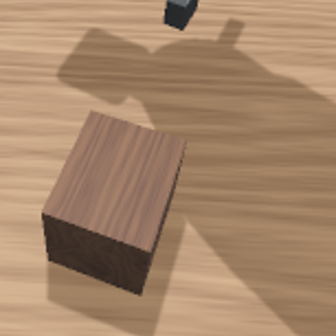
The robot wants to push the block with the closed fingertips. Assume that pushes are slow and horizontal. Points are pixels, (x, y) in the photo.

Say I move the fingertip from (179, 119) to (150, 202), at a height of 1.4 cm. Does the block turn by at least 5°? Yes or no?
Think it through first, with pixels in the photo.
In the photo, it goes mostly down.
The center of mass is at (115, 201). Projected to the push's height, it's at (114, 211).
The push's line passes right of the center of mass.
Pushing down, right of the center of mass, turns it clockwise.
Answer: Yes
